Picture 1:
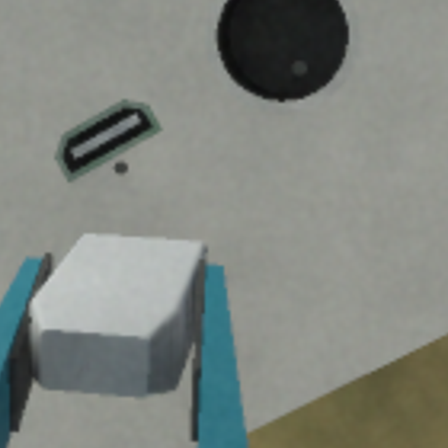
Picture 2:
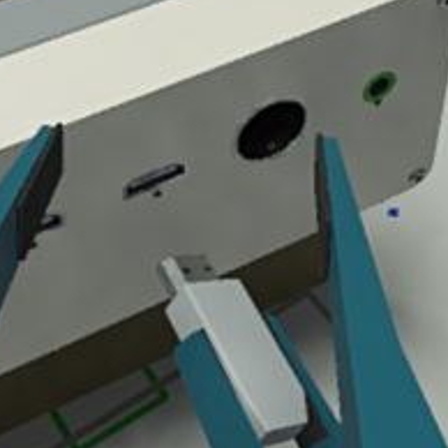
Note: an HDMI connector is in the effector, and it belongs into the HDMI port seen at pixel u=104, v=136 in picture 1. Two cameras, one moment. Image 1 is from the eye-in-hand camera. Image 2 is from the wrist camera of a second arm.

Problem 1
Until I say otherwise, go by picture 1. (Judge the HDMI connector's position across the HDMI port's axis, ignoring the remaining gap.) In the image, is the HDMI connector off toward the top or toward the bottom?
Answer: Bottom
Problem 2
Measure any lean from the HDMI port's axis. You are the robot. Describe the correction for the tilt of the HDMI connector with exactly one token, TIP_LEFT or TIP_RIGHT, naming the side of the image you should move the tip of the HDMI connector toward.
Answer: TIP_RIGHT
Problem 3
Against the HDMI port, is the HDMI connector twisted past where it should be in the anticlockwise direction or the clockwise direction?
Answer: clockwise
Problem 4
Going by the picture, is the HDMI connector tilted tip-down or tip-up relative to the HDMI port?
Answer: tip-up
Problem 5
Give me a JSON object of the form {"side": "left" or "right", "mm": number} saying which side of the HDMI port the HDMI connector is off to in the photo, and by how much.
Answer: {"side": "right", "mm": 9.4}
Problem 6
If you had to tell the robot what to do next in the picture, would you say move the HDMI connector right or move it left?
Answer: I'd say move it left.
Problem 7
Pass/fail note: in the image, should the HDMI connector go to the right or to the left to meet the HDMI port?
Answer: To the left
